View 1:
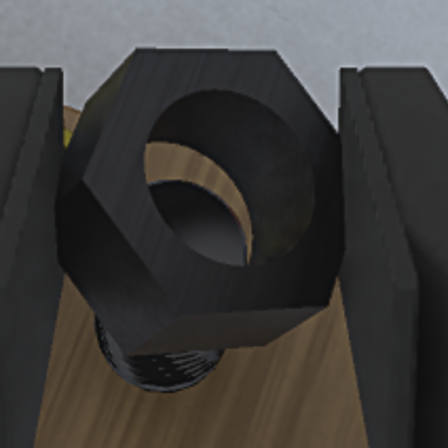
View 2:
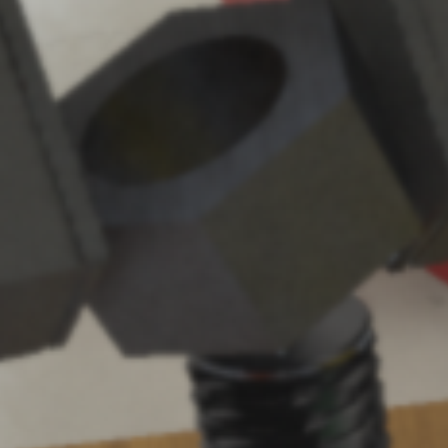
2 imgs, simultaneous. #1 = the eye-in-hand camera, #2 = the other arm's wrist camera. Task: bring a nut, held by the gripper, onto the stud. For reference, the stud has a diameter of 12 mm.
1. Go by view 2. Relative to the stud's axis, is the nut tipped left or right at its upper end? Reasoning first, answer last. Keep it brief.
Lower end at [267, 243]
10 mm back along its center line: [185, 111]
If it were straight, that would be at [241, 85]
The difference has a component of 60.1 px left
At about 17.94 px/mm, that's 60.1 / 17.94 = 3.4 mm
Its upper end leans asin(3.4 / 10) = 20° that way, so its lower end points right
=> left

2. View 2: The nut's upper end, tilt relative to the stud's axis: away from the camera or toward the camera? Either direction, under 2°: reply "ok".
toward

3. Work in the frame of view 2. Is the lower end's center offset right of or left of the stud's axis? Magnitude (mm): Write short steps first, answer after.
Lower end at [267, 243], stud at [276, 321]
Gap along the axis ≈ 5.2 mm
Pushed straight on, it lands at [279, 320]
Its miss has a component of 3.0 px right
Scale that way ≈ 16.69 px/mm
Offset = 3.0 / 16.69 = 0.2 mm
=> right, 0.2 mm

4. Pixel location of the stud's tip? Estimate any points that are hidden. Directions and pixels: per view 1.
[172, 248]

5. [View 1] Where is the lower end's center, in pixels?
[172, 224]

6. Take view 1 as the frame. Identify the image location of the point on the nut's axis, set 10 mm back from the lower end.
[230, 176]

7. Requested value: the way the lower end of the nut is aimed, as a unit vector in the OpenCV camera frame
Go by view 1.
[-0.41, 0.42, 0.81]

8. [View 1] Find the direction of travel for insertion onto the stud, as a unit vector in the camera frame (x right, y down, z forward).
[-0.06, 0.45, 0.89]

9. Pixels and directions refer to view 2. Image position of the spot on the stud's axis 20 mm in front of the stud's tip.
[225, 5]

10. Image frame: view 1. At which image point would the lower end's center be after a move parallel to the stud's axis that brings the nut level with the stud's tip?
[169, 248]
